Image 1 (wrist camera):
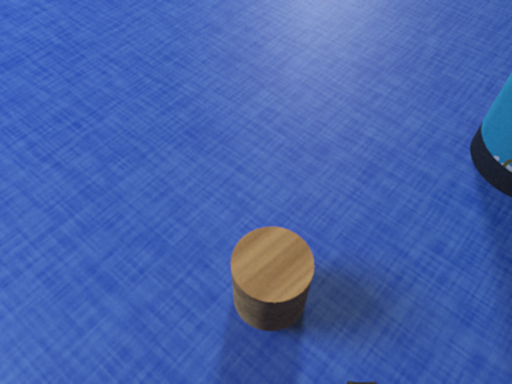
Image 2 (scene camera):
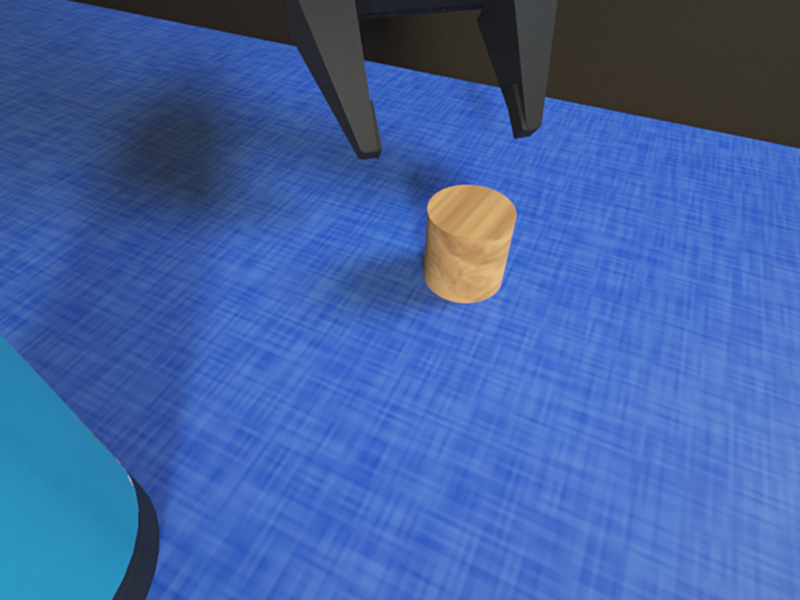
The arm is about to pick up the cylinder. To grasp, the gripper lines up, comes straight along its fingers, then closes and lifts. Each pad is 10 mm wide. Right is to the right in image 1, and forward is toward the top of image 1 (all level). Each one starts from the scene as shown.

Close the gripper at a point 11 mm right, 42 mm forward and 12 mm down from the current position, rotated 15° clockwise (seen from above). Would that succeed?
Yes

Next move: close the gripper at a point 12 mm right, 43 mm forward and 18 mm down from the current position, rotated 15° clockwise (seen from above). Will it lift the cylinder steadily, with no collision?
Yes.

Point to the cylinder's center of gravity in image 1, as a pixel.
[270, 280]

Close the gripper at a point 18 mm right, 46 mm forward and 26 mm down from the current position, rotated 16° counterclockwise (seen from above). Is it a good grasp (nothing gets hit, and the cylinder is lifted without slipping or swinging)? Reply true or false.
true

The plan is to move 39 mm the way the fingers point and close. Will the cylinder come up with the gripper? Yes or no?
No

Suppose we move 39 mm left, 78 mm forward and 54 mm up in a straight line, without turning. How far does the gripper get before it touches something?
All the way

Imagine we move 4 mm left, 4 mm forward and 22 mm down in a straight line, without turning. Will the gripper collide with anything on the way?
No

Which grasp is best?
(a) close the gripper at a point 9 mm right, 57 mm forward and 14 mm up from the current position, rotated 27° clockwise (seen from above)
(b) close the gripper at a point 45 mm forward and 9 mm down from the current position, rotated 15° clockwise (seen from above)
(b)

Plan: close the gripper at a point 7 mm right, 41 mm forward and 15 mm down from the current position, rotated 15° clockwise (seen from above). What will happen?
It's held firmly, and lifts cleanly.
